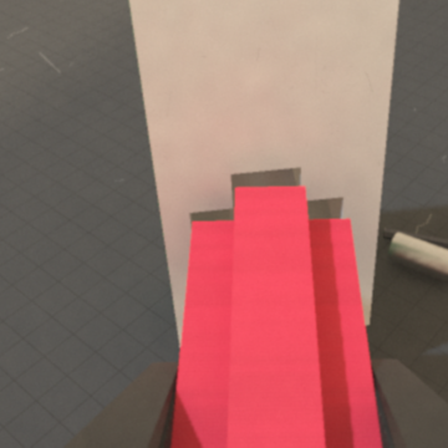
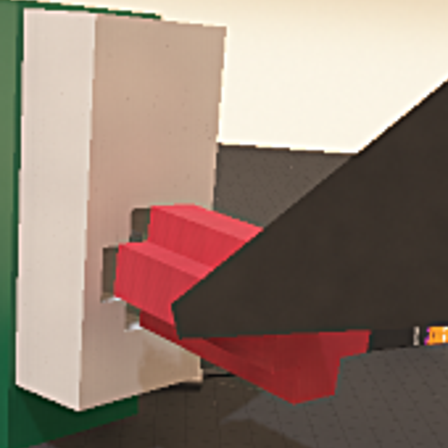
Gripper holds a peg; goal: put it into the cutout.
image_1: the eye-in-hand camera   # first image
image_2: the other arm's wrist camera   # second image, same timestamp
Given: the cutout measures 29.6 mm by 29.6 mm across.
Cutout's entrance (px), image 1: (267,230)
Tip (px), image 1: (271,243)
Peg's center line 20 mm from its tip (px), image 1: (273,331)
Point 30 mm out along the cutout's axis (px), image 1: (292,354)
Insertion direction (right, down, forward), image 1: [-0.12, -0.59, 0.80]
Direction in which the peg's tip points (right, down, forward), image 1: [0.00, -0.64, 0.77]
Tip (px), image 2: (165,264)
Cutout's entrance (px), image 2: (147,268)
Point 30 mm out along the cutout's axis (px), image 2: (243,295)
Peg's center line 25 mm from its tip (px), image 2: (237,295)
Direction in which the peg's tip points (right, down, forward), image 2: [-0.66, -0.32, 0.68]
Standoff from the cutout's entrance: 6 mm
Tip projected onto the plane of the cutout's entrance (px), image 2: (147,260)
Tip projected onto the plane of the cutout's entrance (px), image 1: (267,222)
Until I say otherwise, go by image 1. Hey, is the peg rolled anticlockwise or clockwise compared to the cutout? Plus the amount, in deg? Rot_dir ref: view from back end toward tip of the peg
0 deg
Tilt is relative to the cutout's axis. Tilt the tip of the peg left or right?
Left
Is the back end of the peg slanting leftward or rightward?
It slants leftward.
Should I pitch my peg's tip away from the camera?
Yes.
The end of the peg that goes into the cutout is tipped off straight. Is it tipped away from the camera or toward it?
toward
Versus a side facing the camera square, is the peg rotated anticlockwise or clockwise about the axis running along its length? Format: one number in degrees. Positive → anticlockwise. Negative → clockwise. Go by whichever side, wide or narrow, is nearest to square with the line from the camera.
0
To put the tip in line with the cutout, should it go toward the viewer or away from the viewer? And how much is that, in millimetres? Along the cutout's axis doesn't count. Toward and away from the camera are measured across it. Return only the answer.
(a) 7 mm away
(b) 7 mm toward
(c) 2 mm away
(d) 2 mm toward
c
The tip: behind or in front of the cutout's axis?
In front
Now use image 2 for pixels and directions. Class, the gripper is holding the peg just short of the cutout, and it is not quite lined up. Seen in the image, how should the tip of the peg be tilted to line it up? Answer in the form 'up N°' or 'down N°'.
down 5°
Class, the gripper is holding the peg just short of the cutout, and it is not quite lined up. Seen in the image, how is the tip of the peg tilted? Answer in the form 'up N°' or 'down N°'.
up 5°
